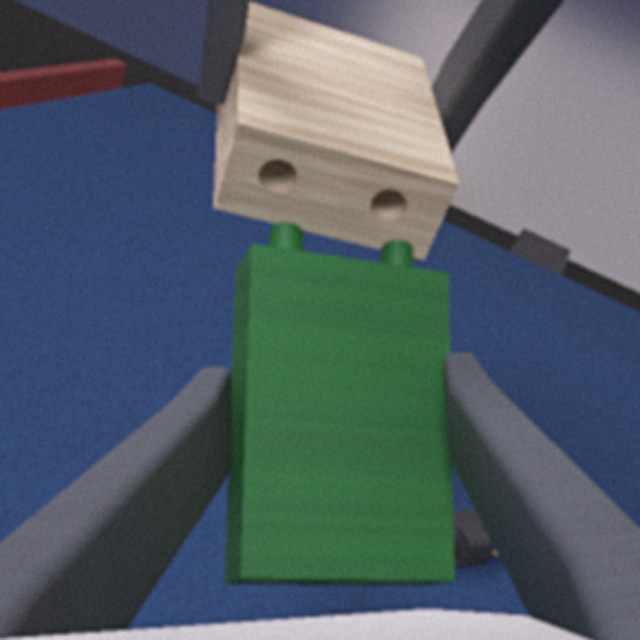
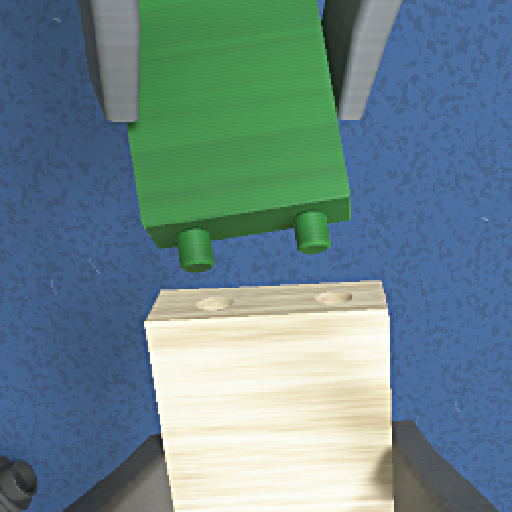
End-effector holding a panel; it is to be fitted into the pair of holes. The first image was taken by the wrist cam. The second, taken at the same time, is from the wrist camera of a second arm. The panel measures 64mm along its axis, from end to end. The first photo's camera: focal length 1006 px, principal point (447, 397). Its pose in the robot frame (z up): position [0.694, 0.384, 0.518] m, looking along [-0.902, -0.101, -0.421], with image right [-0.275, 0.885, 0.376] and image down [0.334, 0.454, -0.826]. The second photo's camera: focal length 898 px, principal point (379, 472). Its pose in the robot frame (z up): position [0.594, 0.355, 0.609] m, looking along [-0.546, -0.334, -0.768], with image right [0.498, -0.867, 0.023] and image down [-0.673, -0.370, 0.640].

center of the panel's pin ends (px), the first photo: (343, 236)
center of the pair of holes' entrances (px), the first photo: (334, 190)
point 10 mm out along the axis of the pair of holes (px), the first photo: (338, 220)
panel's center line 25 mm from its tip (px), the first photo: (342, 363)
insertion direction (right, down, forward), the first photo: [-0.15, -0.68, 0.72]
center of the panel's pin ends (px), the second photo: (256, 258)
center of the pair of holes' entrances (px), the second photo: (274, 300)
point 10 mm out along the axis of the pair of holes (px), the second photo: (269, 246)
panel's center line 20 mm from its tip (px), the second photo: (239, 155)
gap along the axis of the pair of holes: 6.6 mm
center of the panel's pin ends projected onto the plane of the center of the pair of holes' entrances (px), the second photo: (259, 293)
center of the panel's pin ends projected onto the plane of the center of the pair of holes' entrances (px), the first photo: (340, 216)

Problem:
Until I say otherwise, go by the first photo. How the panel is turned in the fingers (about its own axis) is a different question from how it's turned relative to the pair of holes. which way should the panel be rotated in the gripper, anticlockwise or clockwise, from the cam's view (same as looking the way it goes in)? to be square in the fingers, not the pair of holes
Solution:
anticlockwise

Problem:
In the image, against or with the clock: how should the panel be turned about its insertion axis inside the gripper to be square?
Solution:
against the clock

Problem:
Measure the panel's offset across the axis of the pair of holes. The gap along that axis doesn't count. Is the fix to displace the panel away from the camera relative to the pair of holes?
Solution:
No

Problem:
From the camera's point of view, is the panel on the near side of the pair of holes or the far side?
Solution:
The far side.

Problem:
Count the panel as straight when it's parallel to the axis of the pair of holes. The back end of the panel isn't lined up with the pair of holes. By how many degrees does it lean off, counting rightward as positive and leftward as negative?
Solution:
-7°

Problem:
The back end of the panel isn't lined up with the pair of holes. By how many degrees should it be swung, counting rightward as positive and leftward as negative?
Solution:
+7°

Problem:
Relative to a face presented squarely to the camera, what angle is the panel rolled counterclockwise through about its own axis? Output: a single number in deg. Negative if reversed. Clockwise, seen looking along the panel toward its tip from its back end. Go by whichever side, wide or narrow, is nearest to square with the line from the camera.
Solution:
-18

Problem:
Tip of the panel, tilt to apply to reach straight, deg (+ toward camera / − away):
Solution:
-33°

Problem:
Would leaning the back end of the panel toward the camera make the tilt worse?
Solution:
No

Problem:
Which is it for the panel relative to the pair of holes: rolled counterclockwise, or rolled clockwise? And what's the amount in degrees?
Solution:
1° counterclockwise

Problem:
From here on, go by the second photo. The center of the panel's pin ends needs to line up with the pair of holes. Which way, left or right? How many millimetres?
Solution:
2.5 mm right
